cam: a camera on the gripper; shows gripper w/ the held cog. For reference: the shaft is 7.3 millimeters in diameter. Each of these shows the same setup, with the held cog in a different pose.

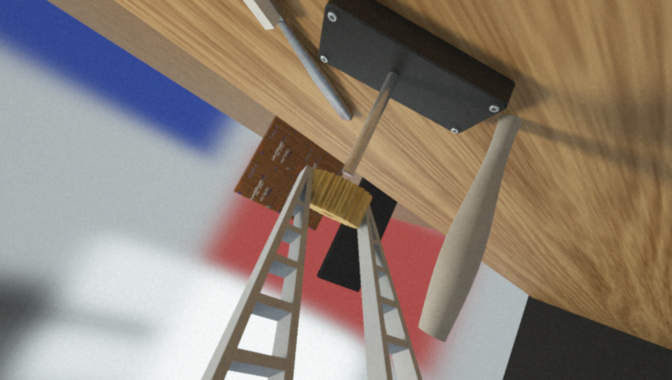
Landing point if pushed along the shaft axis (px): [347, 174]

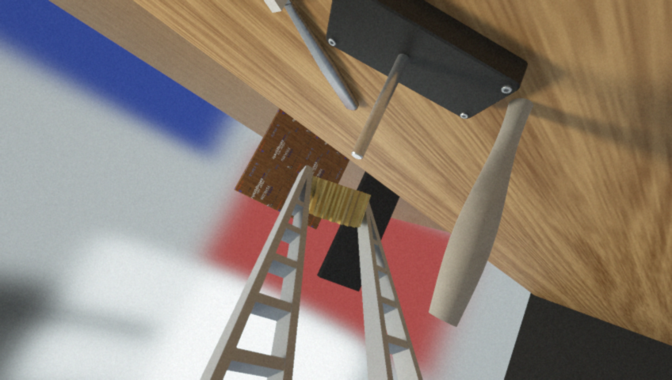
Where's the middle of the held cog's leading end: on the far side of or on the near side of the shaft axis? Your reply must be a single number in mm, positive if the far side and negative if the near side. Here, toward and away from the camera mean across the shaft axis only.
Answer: 3.5
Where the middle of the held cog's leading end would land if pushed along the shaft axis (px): [352, 156]

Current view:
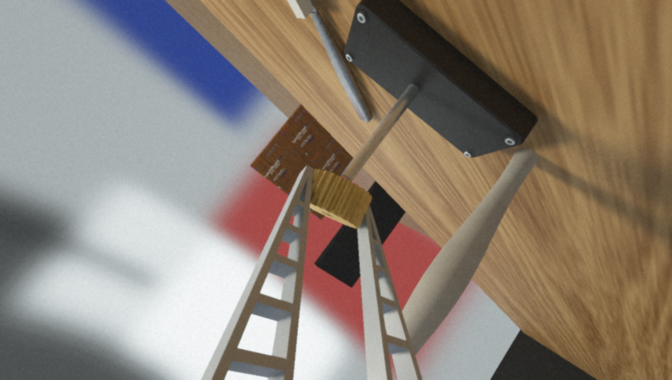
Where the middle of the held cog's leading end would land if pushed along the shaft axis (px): [346, 179]

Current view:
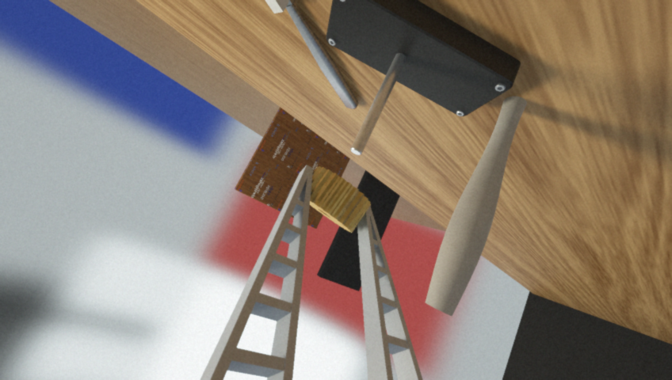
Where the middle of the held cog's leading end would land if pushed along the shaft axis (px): [358, 153]
